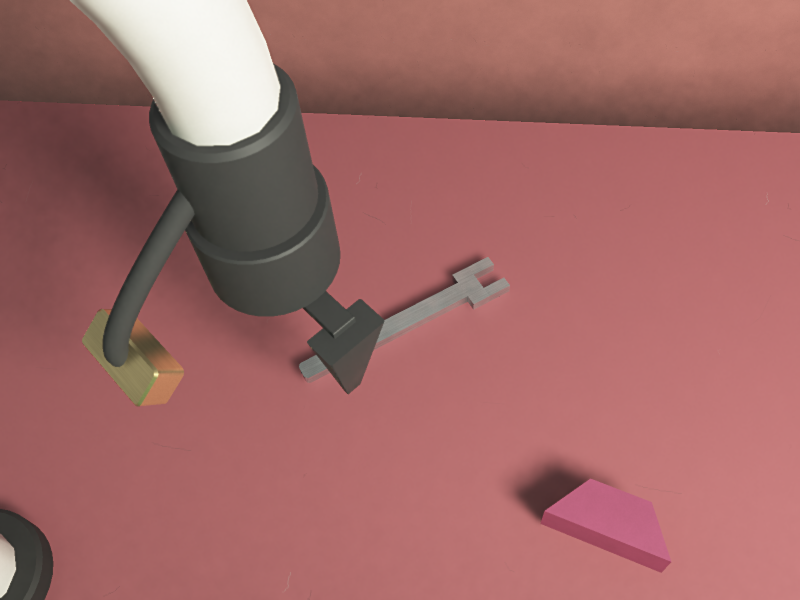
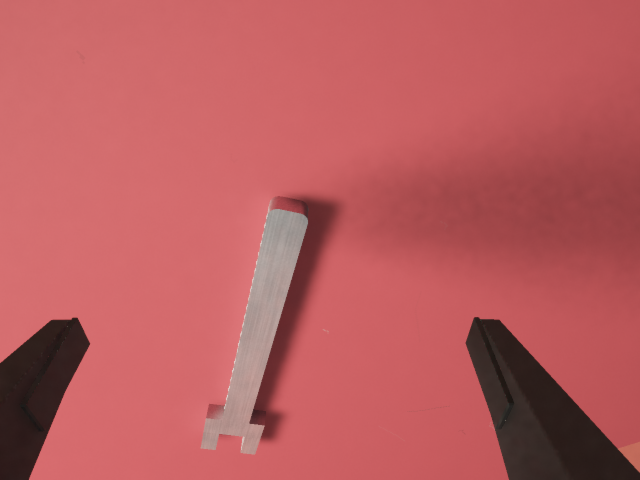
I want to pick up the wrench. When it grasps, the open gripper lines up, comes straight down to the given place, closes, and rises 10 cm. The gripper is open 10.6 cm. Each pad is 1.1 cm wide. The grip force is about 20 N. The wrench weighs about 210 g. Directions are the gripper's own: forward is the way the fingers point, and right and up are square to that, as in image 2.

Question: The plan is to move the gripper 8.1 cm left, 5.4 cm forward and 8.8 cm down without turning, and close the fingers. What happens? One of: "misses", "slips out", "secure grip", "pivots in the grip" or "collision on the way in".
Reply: collision on the way in
